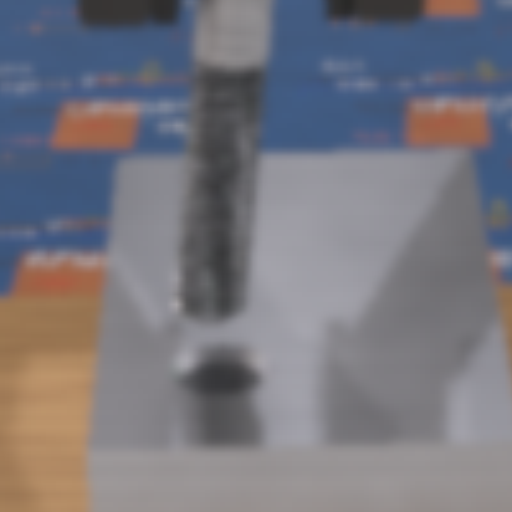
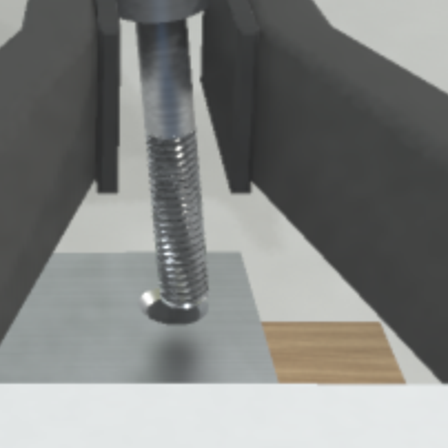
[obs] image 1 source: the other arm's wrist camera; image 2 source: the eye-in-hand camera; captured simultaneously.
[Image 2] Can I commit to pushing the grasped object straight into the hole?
No. Tilt the grasped object's rear end 6° to the right, pivoting on its tip. Shift the grasped object 1 mm to the left and 3 mm away from the viewer. Then slide it straight in.

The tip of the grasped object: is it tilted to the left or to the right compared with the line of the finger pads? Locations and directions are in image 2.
Right

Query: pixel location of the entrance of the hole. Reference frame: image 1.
[220, 369]

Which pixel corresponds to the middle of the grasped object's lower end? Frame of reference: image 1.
[209, 309]

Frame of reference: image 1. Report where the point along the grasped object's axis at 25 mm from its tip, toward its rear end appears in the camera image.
[233, 16]

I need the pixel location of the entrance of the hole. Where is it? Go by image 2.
[173, 305]

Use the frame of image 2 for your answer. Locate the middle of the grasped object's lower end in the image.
[184, 295]

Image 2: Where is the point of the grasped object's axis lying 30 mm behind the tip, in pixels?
[164, 61]

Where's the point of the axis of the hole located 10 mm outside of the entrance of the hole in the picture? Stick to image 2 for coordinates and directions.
[175, 231]

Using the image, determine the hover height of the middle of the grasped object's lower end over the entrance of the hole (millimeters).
4 mm

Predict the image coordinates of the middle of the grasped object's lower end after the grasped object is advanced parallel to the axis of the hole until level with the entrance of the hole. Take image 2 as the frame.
[183, 321]

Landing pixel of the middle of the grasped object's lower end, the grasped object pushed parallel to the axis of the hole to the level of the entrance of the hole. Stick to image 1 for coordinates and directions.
[211, 348]
